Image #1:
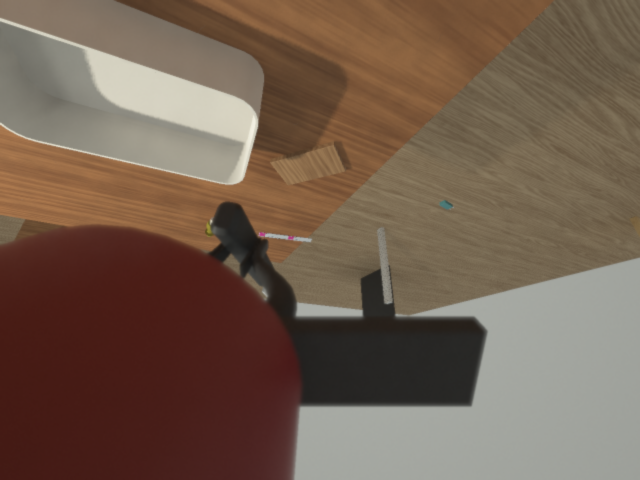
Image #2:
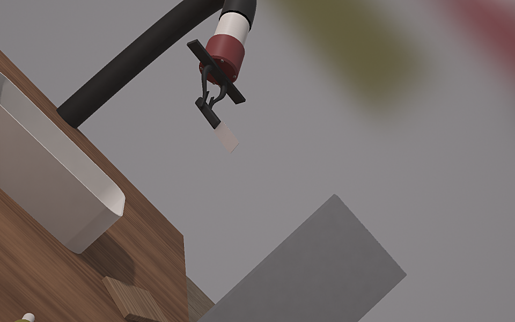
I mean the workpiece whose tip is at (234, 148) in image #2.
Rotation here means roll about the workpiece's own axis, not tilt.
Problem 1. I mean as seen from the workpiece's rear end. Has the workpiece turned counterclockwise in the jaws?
no

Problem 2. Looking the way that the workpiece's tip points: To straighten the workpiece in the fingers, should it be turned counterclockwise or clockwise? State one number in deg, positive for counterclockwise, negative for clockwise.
+12

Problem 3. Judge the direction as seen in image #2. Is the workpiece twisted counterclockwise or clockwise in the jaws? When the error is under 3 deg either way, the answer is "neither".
counterclockwise
